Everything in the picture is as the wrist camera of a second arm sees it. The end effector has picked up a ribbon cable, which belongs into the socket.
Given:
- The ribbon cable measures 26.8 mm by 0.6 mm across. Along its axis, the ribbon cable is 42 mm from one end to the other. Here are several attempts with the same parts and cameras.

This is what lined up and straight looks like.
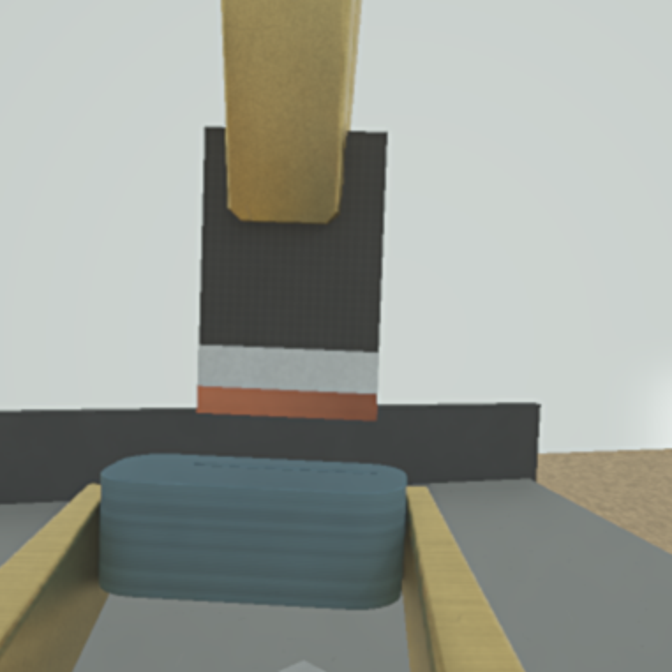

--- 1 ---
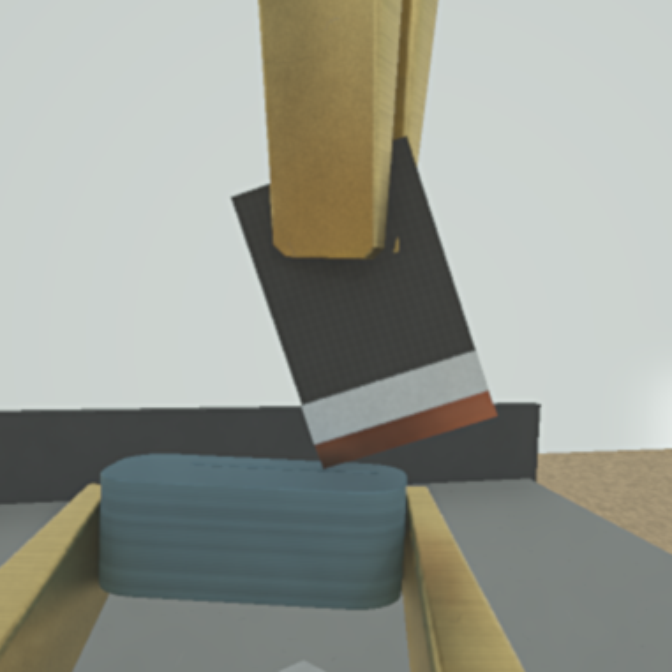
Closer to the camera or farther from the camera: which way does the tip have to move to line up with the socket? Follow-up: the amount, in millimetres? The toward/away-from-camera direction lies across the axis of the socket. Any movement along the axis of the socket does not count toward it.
2.2 mm farther
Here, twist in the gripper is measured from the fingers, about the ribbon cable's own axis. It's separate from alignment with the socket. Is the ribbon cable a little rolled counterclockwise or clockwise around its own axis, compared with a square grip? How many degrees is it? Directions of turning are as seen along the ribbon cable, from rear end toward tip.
17° counterclockwise
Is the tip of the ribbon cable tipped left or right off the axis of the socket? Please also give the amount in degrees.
21° right
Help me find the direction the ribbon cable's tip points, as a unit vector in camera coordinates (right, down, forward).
[0.31, 0.95, 0.08]

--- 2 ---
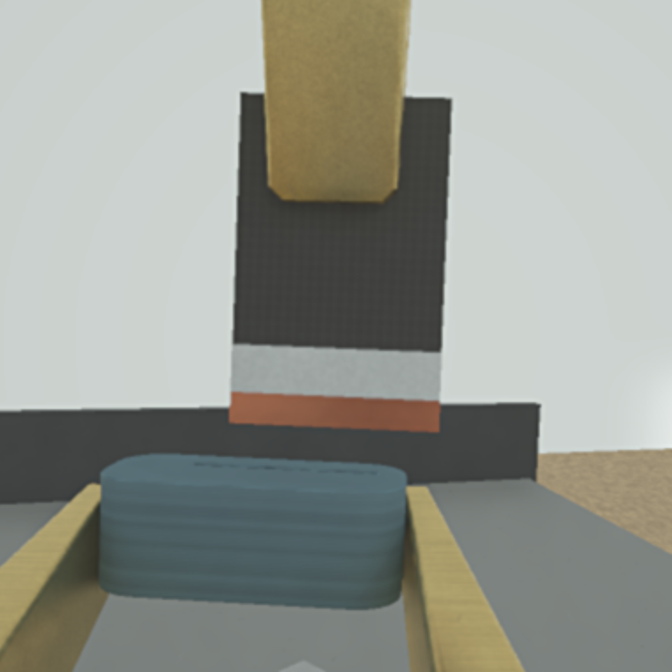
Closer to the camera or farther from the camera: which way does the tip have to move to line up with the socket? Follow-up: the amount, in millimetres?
17.0 mm farther
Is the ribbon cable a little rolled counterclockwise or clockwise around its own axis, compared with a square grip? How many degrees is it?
0°
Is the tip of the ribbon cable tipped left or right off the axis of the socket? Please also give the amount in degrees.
0°
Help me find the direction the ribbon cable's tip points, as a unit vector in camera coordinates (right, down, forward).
[-0.04, 1.00, 0.03]

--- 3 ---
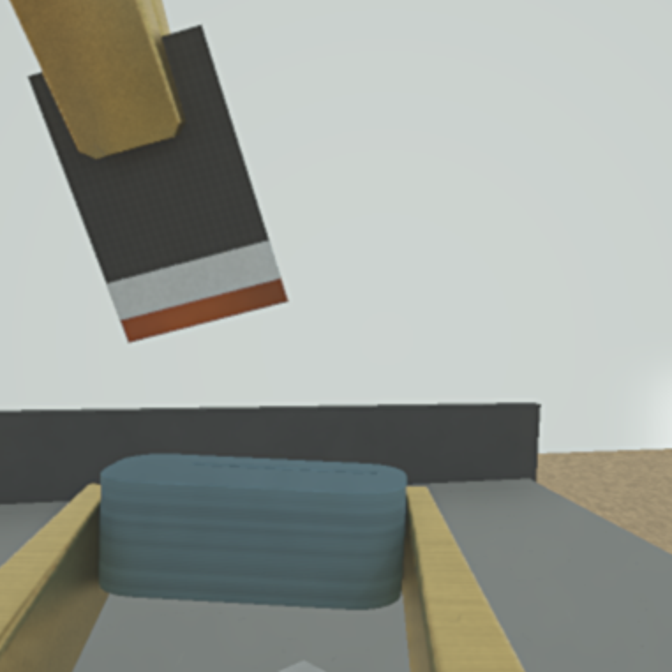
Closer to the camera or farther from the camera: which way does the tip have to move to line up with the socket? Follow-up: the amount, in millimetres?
11.1 mm closer
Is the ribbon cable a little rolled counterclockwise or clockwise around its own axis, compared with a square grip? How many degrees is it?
0°
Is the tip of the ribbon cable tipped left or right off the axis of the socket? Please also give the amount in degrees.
19° right
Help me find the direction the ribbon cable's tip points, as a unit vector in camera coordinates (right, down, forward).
[0.26, 0.92, 0.28]

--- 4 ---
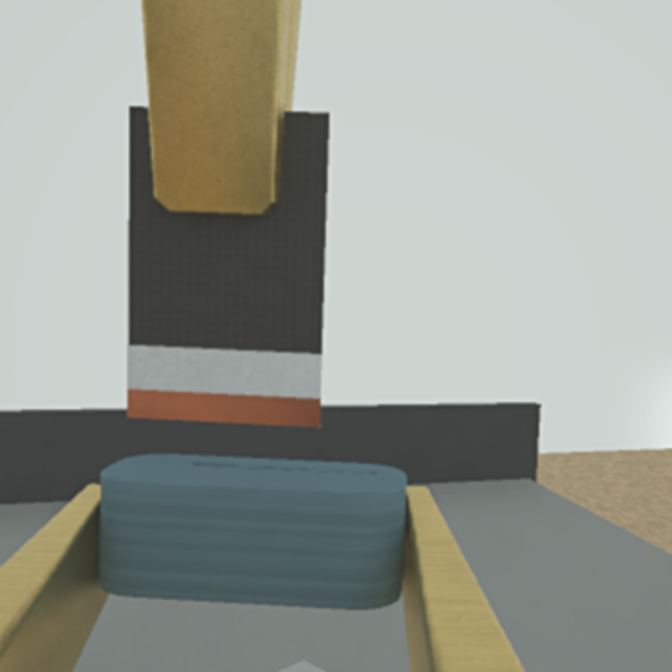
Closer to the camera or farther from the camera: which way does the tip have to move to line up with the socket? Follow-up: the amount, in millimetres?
7.1 mm farther
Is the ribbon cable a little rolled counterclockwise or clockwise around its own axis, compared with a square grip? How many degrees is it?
0°
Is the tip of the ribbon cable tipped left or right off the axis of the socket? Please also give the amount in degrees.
0°
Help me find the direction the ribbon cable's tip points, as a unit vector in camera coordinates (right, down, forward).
[-0.04, 0.99, 0.11]
